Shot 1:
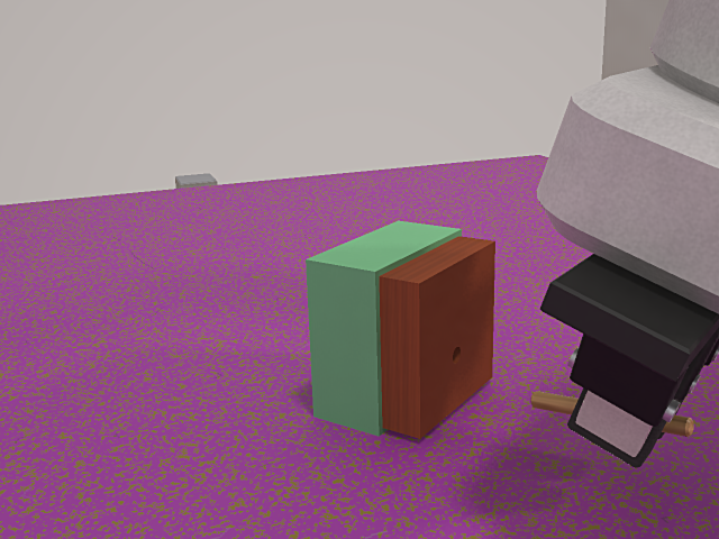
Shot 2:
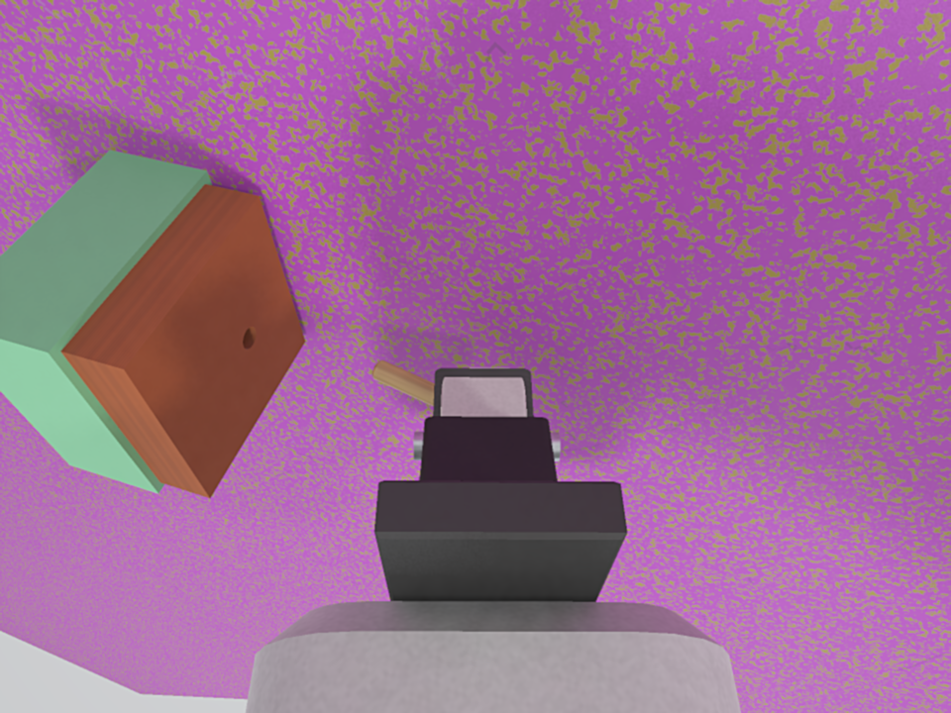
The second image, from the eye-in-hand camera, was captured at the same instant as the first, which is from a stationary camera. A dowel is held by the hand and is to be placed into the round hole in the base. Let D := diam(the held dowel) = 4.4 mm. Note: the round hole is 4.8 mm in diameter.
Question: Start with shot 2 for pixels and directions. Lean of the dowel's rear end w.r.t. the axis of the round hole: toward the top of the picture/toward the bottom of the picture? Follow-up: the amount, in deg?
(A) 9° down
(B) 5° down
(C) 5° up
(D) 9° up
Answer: A
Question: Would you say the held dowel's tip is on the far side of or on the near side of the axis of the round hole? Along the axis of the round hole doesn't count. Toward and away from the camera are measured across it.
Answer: far side
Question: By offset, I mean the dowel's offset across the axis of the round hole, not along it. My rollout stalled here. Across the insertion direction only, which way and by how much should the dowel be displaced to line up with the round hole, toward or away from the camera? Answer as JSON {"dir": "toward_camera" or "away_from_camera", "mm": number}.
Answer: {"dir": "toward_camera", "mm": 7.4}
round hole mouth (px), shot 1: [456, 355]
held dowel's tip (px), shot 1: [533, 399]
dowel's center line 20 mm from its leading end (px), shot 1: [607, 412]
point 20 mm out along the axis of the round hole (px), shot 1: [524, 370]
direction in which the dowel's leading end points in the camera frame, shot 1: [-0.75, -0.06, 0.66]
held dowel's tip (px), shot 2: [376, 368]
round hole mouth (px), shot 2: [249, 337]
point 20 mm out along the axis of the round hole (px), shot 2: [338, 361]
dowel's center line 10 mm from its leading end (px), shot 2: [418, 387]
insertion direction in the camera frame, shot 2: [-0.95, -0.24, 0.20]
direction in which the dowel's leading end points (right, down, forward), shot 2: [-0.90, -0.40, 0.18]
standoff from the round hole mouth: 25.3 mm
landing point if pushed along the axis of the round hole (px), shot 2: [267, 339]
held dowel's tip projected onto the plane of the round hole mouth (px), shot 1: [446, 377]
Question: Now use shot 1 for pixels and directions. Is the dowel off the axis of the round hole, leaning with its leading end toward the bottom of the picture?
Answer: yes
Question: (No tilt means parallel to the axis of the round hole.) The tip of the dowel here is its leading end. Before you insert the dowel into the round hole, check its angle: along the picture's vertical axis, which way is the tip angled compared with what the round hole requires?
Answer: Down
